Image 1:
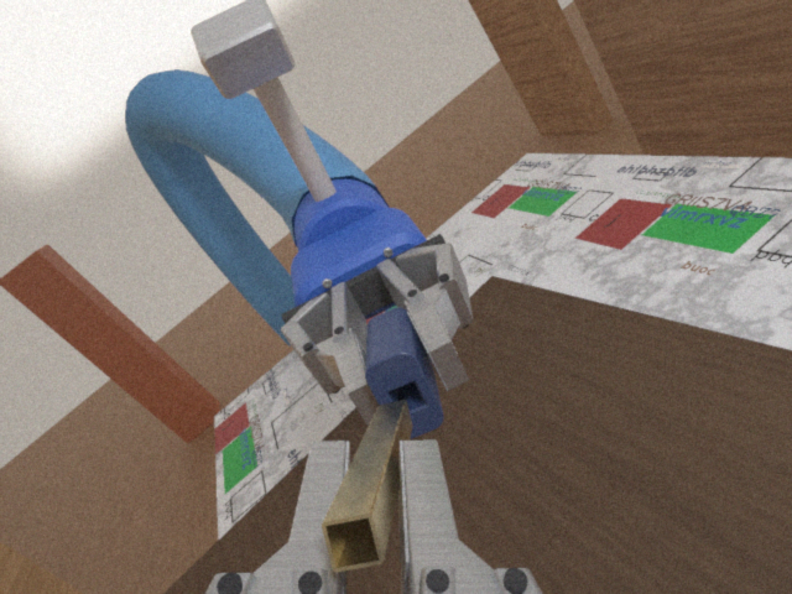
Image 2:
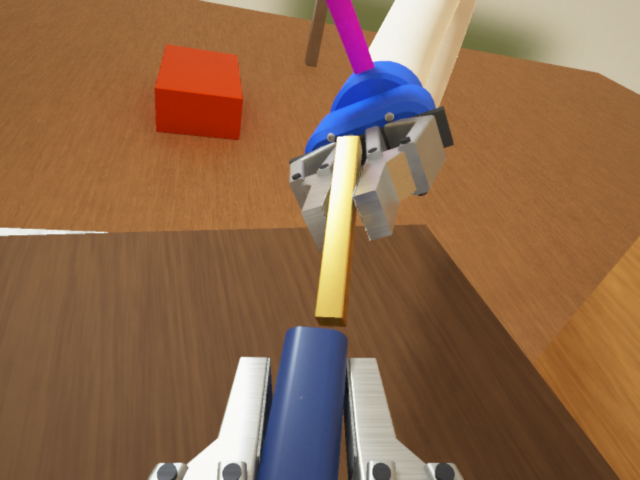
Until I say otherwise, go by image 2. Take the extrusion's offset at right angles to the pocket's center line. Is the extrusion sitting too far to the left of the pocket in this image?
No

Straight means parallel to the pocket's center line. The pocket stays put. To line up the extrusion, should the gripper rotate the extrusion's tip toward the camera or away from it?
Rotate the tip 17° toward the camera.

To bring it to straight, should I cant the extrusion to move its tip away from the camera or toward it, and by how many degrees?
Tip toward the camera, 17°

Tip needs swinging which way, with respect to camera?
Toward the camera.

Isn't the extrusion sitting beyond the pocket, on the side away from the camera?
No
